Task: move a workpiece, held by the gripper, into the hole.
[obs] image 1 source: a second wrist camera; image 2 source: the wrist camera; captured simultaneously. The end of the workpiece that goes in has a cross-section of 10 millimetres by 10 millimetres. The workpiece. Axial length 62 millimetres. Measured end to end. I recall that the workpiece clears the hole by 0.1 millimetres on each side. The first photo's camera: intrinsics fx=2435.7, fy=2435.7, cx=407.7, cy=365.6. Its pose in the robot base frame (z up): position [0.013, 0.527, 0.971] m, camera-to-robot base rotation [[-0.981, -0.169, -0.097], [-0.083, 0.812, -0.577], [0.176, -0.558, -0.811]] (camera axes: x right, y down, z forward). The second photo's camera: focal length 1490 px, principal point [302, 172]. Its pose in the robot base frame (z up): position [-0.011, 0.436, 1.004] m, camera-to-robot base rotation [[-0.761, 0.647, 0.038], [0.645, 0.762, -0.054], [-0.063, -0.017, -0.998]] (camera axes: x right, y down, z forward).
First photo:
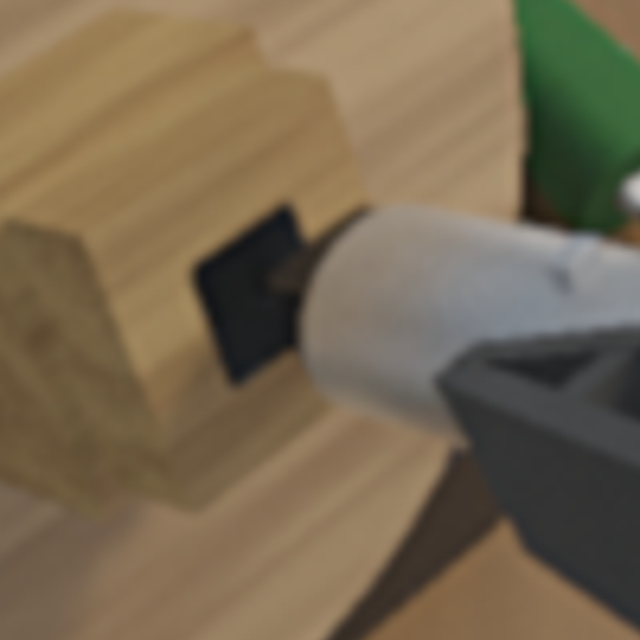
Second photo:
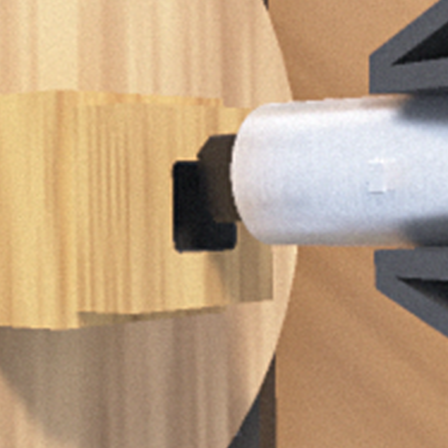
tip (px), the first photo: [308, 287]
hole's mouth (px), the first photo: [261, 294]
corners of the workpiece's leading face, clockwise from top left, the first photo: [262, 277], [322, 227], [352, 298], [293, 347]
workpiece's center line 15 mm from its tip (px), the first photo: [447, 323]
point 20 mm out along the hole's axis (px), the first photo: [450, 343]
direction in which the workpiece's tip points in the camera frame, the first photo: [-0.67, -0.19, 0.72]
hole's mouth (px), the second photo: [205, 206]
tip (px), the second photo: [217, 176]
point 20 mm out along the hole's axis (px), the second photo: [336, 203]
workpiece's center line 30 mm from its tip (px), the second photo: [423, 170]
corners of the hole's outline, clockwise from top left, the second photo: [173, 162], [233, 163], [235, 247], [175, 251]
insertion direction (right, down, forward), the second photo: [-0.76, 0.03, 0.65]
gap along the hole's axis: 1 mm
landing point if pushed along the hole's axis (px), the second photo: [212, 176]
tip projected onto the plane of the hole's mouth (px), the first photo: [301, 286]
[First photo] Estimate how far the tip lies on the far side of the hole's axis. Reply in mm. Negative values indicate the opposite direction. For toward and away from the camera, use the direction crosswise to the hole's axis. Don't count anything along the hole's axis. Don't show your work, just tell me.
+4
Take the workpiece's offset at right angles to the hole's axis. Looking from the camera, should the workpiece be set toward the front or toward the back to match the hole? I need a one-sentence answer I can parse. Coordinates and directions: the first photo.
It should be set toward the front.
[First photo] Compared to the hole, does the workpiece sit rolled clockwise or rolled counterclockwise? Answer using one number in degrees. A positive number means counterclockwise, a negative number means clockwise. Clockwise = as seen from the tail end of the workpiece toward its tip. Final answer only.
+4
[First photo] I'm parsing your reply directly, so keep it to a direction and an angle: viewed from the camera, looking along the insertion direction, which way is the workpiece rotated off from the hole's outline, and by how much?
counterclockwise 4°
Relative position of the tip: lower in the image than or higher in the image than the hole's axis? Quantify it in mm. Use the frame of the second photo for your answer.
higher, 4 mm
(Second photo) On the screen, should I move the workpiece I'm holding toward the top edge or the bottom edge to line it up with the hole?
bottom
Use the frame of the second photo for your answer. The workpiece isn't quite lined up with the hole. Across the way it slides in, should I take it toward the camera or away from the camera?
toward
